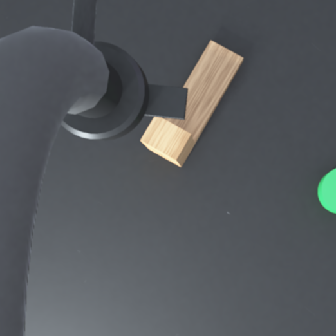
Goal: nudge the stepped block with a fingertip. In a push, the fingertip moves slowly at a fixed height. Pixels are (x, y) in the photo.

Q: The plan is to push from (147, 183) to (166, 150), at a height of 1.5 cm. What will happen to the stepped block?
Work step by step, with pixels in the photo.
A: In the photo, it goes mostly up.
The center of mass is at (183, 121).
The push's line passes through the center of mass.
Pushing up, through the center of mass, slides it with almost no turn.
Answer: It slides along with almost no turn.
